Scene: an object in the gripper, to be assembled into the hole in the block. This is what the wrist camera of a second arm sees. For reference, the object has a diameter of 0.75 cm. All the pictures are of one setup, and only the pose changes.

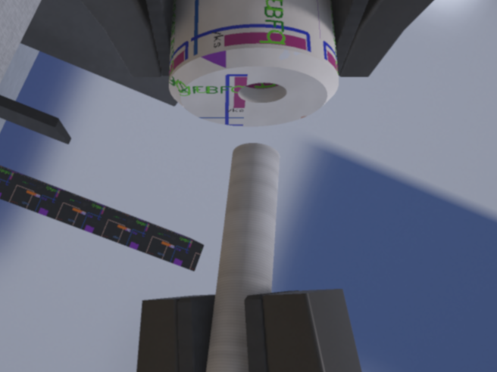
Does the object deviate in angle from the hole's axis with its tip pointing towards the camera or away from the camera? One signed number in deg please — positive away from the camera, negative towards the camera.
12

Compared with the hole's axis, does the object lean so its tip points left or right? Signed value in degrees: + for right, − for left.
6

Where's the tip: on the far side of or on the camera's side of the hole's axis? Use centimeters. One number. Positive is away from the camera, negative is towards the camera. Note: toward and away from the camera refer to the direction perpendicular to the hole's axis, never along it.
0.18

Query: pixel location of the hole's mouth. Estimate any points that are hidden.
(262, 93)

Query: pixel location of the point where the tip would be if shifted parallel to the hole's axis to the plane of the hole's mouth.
(254, 98)

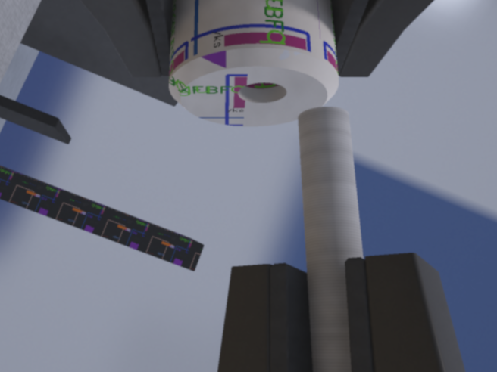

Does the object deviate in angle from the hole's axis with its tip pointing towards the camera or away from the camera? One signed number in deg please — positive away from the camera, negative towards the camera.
0

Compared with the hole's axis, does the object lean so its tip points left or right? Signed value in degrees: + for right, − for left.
0

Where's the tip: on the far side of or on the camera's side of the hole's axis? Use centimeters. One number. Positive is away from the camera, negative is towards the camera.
-0.42

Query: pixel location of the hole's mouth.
(262, 93)

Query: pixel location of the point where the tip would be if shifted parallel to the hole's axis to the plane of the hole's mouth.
(320, 78)

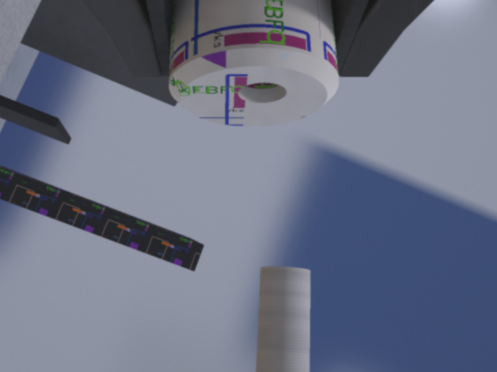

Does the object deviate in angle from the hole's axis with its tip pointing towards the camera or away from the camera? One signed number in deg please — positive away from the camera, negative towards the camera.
-1

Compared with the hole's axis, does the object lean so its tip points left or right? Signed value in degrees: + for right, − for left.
4

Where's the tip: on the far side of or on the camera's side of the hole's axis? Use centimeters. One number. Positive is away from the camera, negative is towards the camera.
0.51

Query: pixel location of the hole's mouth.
(262, 93)

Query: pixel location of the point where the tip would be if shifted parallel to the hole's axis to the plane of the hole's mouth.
(278, 105)

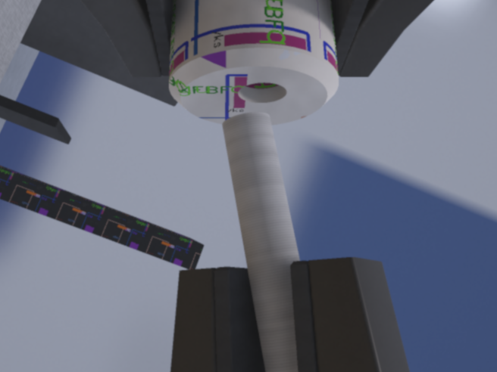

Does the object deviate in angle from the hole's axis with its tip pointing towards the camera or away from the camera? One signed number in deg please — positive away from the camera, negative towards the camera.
-4

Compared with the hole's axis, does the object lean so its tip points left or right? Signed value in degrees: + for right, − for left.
-9

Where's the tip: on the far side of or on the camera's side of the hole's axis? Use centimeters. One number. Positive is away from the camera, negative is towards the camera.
-0.20

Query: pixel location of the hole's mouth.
(262, 93)

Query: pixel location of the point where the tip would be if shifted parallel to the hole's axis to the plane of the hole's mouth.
(245, 88)

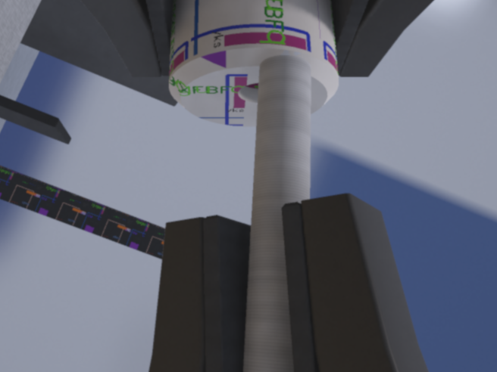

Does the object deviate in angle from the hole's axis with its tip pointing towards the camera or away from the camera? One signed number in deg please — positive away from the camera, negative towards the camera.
1

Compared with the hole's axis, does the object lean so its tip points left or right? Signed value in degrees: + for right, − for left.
4

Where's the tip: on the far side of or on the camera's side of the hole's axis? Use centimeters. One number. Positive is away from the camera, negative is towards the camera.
-0.94

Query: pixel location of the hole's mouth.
(262, 93)

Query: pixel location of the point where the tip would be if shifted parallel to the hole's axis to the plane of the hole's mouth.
(285, 65)
